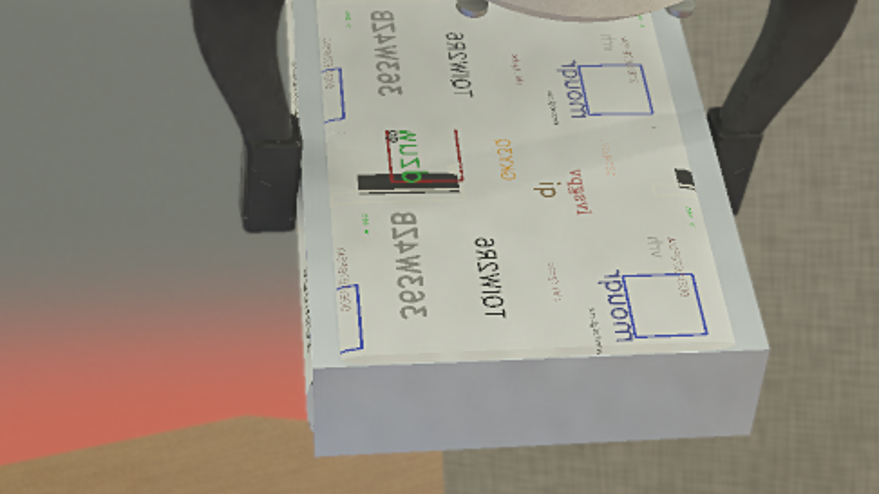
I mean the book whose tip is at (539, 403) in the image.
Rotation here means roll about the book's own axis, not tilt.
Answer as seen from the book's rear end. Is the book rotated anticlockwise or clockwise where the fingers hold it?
clockwise
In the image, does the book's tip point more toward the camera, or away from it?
toward
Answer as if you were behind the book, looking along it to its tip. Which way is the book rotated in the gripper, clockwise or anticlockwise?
clockwise
